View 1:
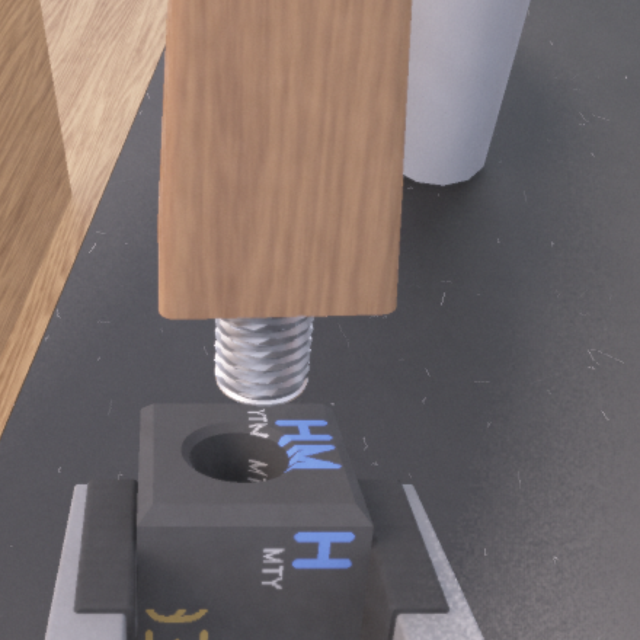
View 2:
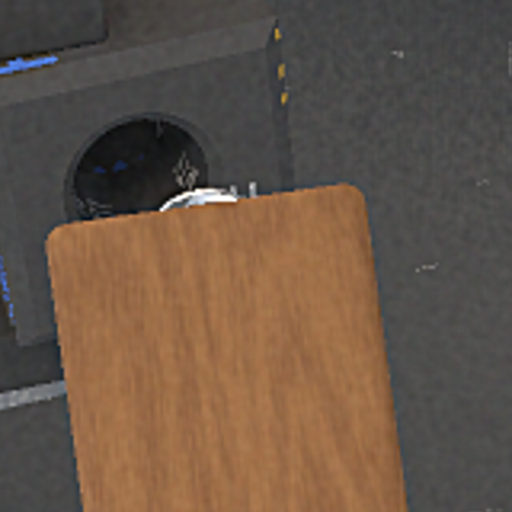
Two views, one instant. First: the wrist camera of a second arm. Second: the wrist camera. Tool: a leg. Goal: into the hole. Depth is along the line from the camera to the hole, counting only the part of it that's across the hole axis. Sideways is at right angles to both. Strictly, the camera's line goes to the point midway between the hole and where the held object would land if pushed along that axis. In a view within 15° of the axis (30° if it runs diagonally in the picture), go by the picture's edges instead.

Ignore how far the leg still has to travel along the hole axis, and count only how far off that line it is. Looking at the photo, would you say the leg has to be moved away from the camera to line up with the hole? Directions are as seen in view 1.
No
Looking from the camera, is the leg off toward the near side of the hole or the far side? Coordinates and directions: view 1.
Far side
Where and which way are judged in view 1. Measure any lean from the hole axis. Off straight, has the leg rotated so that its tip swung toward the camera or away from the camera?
Away from the camera
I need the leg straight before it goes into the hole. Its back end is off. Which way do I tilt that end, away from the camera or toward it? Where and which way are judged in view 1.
Away from the camera.
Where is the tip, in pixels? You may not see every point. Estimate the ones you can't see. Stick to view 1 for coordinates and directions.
(261, 379)
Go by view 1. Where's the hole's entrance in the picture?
(239, 450)
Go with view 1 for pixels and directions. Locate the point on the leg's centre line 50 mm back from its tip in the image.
(275, 90)
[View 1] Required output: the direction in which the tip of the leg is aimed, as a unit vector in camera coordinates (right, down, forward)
[0.03, 0.80, 0.59]
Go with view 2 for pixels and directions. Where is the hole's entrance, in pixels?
(143, 189)
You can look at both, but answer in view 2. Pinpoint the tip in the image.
(207, 245)
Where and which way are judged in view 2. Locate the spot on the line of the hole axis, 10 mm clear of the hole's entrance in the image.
(162, 224)
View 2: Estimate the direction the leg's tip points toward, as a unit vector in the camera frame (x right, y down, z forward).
[0.00, -0.51, 0.86]
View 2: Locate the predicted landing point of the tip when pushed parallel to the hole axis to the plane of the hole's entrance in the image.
(185, 206)
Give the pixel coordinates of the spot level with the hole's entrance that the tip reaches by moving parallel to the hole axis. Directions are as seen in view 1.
(258, 436)
